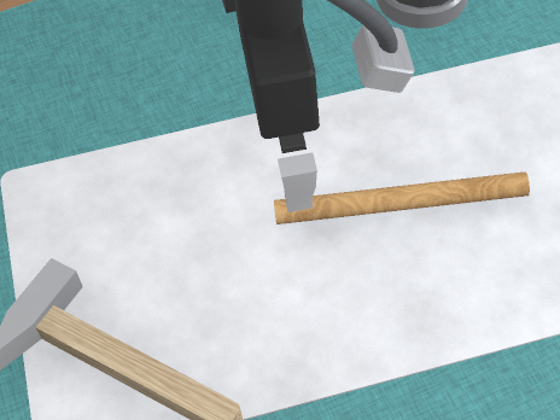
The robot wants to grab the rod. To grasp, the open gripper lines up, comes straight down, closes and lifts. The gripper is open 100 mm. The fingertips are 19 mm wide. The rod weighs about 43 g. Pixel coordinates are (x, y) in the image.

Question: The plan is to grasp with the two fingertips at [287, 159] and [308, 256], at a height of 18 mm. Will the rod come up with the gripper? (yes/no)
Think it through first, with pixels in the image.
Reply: Way in: clear.
The fingers overlap it by 3 mm from their tips.
They meet a corner or a slope.
That's too steep for friction to hold.
Answer: no
